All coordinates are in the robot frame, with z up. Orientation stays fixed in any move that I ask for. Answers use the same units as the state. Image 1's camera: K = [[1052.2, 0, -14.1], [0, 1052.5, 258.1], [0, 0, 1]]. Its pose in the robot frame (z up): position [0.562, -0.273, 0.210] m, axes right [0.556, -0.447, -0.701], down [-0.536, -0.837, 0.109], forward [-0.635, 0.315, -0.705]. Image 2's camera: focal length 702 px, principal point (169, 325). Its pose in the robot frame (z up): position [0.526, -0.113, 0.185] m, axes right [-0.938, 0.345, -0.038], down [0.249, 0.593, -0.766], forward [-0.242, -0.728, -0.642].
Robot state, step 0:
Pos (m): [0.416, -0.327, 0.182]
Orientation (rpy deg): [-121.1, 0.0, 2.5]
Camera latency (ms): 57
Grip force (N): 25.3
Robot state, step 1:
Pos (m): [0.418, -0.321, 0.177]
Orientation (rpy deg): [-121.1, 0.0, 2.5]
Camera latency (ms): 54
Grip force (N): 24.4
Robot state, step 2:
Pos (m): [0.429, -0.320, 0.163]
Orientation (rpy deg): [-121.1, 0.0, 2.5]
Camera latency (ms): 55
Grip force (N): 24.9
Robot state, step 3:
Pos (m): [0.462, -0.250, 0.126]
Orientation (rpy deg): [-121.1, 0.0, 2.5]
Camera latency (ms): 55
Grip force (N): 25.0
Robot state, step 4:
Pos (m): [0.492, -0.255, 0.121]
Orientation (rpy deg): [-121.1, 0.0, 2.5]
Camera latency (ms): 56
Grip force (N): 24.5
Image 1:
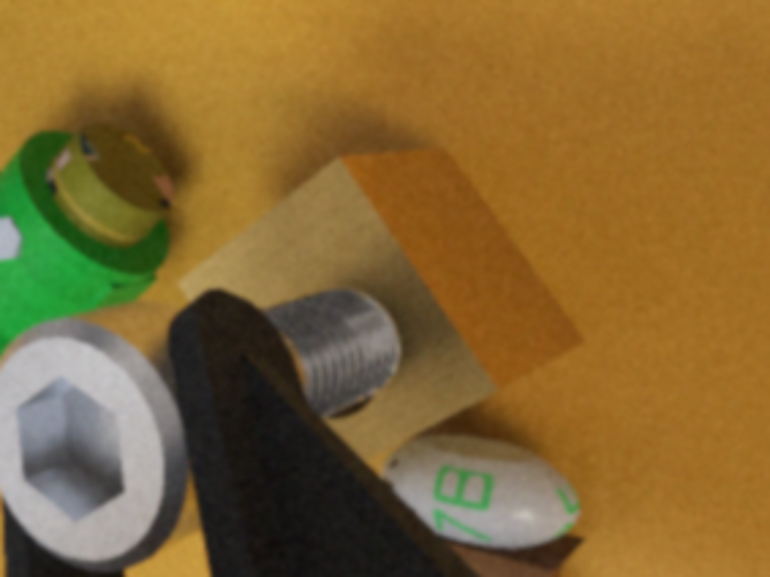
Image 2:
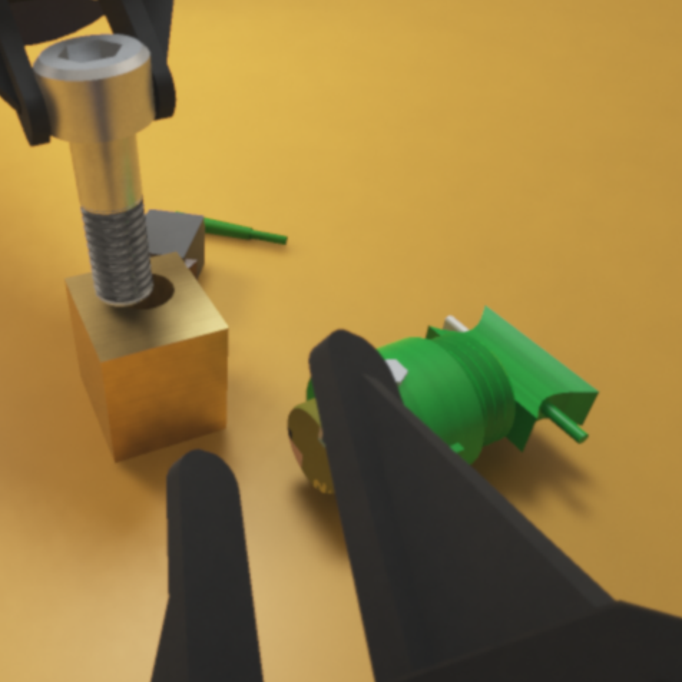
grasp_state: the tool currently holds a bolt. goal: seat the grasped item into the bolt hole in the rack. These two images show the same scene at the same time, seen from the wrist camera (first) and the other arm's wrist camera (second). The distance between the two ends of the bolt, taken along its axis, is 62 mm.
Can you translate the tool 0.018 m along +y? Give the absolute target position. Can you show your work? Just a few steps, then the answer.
Now at [0.492, -0.255, 0.121]
Move by [0.000, 0.018, 0.000]
x: 0.492 + 0.000 = 0.492
y: -0.255 + 0.018 = -0.237
z: 0.121 + 0.000 = 0.121
So: [0.492, -0.237, 0.121]
